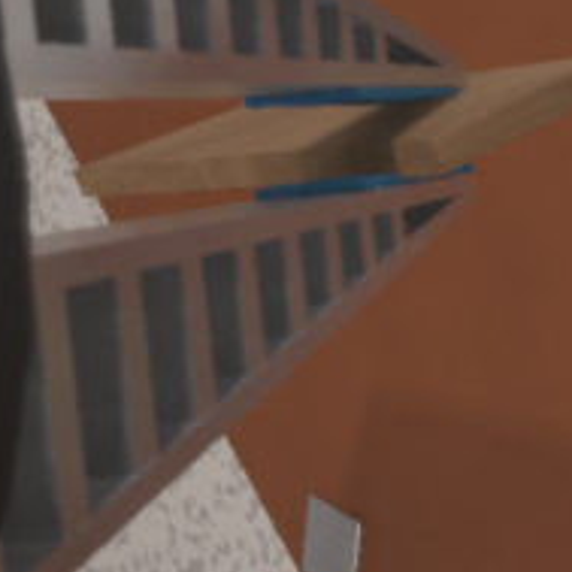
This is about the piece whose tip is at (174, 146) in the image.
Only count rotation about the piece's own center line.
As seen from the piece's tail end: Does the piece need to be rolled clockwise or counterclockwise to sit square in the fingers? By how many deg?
Clockwise, 17°
